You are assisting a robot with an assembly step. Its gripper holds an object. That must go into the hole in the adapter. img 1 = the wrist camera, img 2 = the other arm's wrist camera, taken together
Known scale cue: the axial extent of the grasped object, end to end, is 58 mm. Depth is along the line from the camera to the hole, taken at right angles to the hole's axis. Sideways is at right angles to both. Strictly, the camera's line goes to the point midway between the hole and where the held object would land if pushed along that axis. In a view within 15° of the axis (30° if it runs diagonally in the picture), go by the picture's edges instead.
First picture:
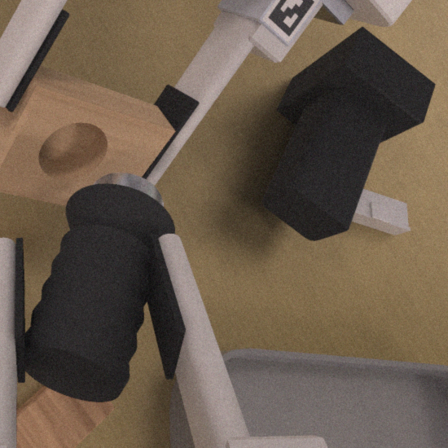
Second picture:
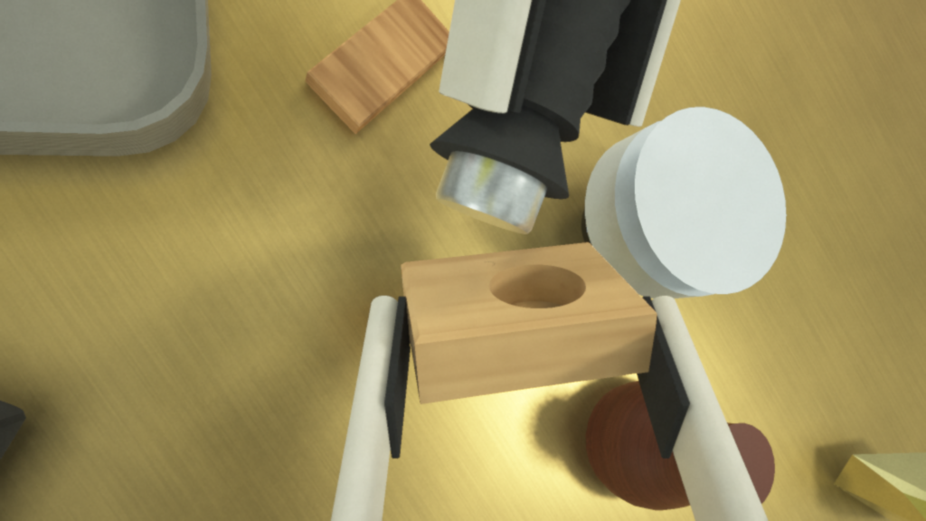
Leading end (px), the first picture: (127, 198)
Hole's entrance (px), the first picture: (73, 152)
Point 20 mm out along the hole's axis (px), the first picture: (93, 195)
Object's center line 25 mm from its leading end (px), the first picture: (105, 263)
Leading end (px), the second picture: (481, 216)
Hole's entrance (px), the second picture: (536, 284)
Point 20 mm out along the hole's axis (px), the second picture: (537, 203)
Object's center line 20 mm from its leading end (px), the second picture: (514, 130)
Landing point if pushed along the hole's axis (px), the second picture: (484, 292)
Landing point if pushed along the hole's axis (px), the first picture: (106, 160)
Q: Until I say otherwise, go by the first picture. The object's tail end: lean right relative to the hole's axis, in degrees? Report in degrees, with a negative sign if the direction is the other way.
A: -32.3
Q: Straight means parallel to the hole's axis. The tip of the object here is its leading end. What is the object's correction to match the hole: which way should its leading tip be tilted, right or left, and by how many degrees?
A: Left, 32.3 degrees
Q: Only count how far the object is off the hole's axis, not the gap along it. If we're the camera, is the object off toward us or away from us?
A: away from us
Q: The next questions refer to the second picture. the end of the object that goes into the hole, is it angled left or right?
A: left
